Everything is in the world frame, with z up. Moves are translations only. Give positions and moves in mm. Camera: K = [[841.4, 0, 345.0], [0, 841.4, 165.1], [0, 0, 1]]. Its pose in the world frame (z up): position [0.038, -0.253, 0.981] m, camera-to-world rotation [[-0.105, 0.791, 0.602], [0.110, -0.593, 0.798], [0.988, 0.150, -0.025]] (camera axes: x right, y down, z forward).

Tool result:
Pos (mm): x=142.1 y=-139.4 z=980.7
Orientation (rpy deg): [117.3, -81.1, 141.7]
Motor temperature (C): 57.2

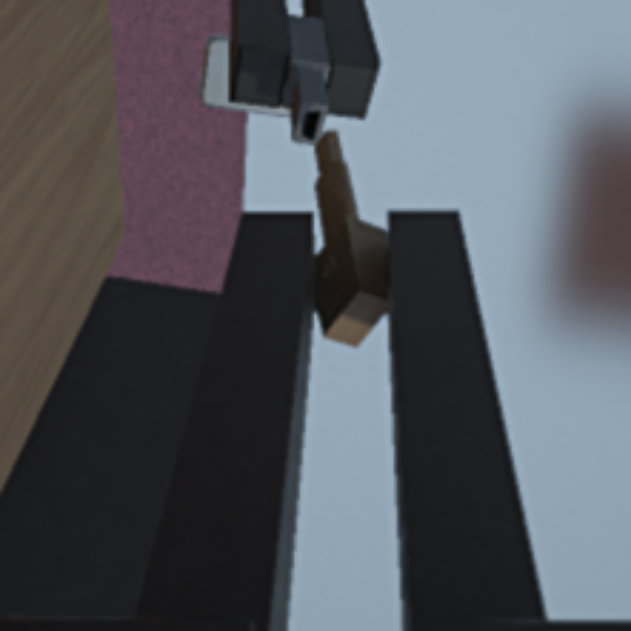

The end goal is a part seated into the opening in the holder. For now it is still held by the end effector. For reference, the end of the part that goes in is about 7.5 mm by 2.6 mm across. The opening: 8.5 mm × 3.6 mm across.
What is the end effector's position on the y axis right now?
-139.4
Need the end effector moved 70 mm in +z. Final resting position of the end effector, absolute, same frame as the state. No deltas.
x=142.1 y=-139.4 z=1050.7
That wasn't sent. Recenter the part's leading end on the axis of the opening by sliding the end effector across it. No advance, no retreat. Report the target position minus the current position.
x=1.8 y=-0.5 z=-2.3
